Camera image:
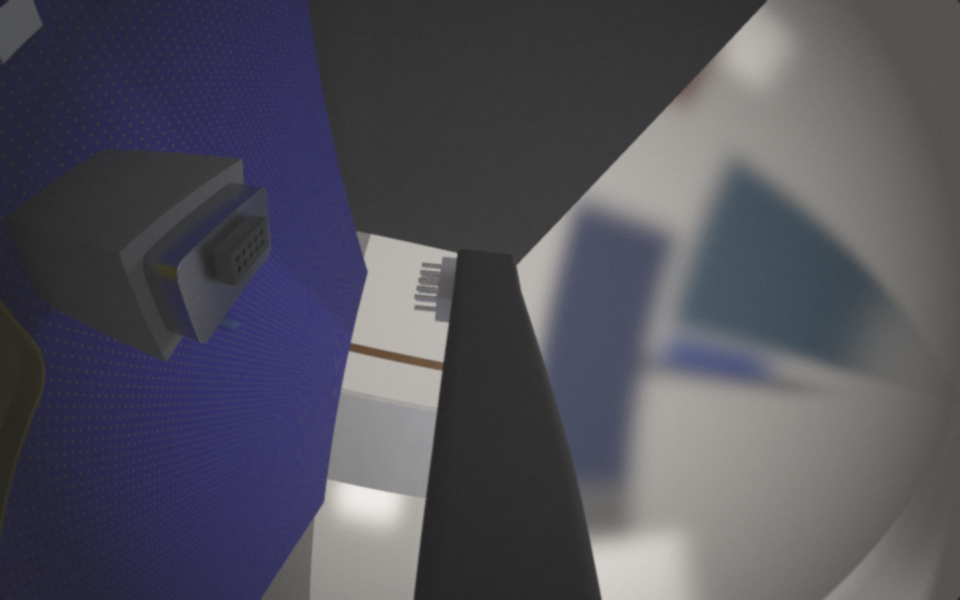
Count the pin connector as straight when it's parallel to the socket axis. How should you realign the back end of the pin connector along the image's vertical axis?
Tilt it down
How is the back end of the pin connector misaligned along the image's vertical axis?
Tilted up
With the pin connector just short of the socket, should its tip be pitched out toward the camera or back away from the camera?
Out toward the camera
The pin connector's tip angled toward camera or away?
away
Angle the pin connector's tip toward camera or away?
toward
